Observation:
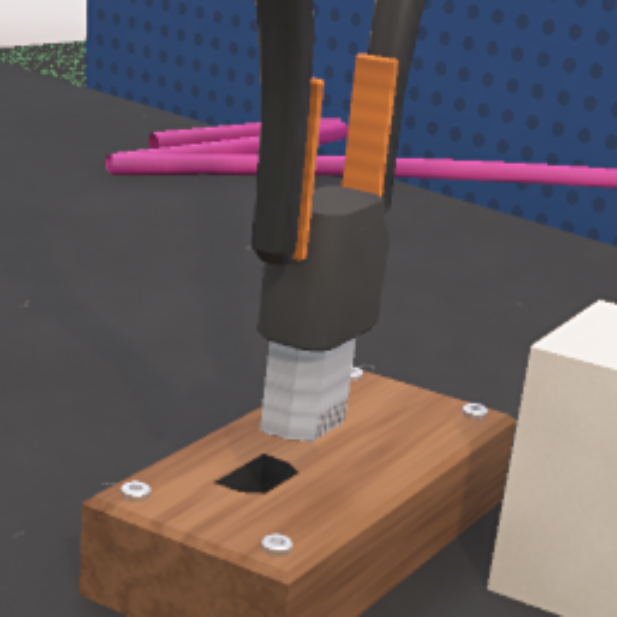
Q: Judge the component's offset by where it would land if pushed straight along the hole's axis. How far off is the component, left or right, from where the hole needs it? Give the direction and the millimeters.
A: 6.0 mm right
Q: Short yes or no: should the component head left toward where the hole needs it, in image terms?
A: Yes
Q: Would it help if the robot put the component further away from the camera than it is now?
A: Yes
